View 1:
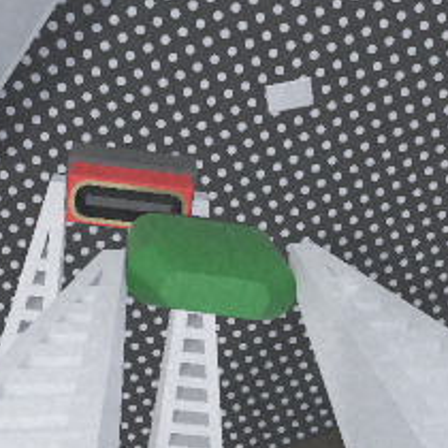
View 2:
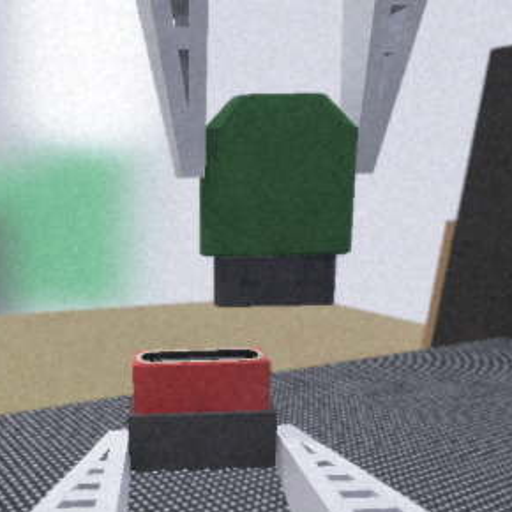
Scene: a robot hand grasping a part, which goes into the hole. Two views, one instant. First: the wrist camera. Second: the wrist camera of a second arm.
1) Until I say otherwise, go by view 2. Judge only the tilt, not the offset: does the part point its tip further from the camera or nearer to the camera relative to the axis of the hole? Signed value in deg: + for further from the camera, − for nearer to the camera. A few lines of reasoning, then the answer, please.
If it were straight, the part would be seen about 79° from end-on
It's seen about 85° from end-on
Its tail end leans 85 - 79 = 6° further from the camera, so its tip points nearer to the camera
Answer: -6
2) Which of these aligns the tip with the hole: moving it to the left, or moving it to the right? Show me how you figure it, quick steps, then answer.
Tip at (273, 304), hole at (199, 355)
Gap along the axis ≈ 10.7 mm
Pushed straight in, it lands at (271, 353)
Its miss has a component of 71.9 px to the right
Scale that way ≈ 4.62 px/mm
Offset = 71.9 / 4.62 = 15.6 mm
Answer: Left
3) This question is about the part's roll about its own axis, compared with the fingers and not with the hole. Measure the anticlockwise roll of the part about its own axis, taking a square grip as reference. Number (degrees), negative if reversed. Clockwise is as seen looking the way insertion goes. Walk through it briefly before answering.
Across its tip, its midline runs from (213, 305) to (332, 303)
Square in the fingers, that would run from (215, 306) to (329, 302)
So it's rolled about 11° clockwise
Answer: -11
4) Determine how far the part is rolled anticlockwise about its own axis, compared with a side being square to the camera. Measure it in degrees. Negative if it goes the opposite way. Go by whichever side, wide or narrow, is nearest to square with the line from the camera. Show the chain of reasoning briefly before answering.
Across its tip, its midline runs from (213, 305) to (332, 303)
Square to the camera, that would run from (214, 305) to (334, 304)
So it's rolled about 9° anticlockwise
Answer: 9
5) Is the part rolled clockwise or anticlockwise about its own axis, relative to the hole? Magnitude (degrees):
Clockwise, 1 degree
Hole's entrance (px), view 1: (128, 205)
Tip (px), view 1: (196, 232)
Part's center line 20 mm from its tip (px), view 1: (205, 260)
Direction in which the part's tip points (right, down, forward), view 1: [-0.04, -0.27, 0.96]
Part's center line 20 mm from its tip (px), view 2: (276, 204)
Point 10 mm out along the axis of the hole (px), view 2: (199, 309)
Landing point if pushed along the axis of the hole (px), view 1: (194, 215)
